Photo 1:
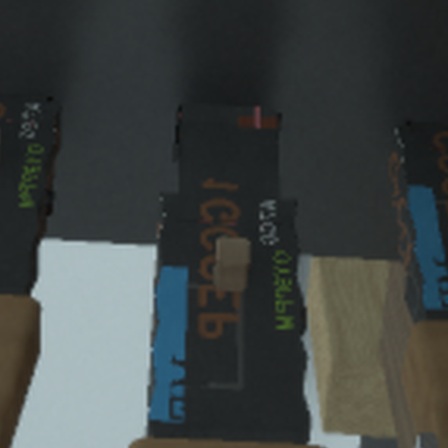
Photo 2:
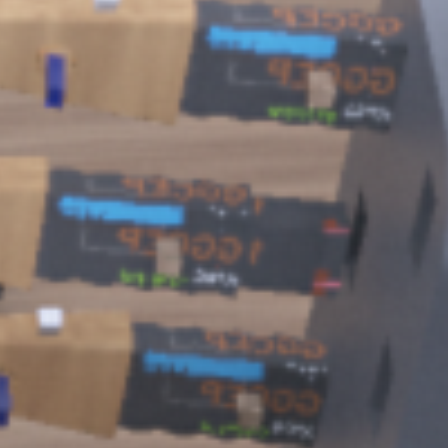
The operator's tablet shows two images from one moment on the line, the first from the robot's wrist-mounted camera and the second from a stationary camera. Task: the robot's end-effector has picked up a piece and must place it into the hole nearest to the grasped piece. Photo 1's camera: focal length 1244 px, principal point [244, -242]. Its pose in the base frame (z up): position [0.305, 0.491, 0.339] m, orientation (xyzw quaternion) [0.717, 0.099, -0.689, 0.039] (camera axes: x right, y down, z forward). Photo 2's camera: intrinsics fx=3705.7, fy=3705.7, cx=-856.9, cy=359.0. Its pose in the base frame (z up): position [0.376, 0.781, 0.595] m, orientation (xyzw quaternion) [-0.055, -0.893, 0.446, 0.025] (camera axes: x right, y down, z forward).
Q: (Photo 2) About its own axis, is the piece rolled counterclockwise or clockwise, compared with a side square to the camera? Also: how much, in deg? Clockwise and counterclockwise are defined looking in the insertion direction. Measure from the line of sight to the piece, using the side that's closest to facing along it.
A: clockwise, 34.0°
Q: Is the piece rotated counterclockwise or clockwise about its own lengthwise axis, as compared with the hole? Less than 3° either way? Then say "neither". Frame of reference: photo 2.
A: neither
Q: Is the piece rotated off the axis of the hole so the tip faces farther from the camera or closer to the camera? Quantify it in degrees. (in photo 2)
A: closer, 1.1°
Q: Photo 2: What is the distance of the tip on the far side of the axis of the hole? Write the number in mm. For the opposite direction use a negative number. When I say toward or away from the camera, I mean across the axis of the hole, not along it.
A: -3
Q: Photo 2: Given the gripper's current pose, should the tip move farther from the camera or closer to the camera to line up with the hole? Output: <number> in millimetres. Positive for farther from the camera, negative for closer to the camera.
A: 3
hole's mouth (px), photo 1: [226, 137]
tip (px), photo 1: [226, 128]
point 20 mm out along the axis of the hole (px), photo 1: [225, 296]
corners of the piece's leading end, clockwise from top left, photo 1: [183, 102], [273, 108], [267, 152], [179, 147]
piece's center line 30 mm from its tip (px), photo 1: [226, 396]
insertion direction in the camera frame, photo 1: [0.00, -0.46, 0.89]
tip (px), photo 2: [341, 250]
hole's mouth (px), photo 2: [355, 239]
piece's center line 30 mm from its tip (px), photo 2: [92, 228]
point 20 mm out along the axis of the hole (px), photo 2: [190, 224]
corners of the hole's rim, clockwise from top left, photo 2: [361, 184], [367, 220], [350, 294], [344, 257]
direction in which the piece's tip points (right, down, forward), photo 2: [0.98, 0.10, -0.15]
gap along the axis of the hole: 2 mm
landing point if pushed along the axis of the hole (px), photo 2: [358, 251]
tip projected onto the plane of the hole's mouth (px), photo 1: [226, 114]
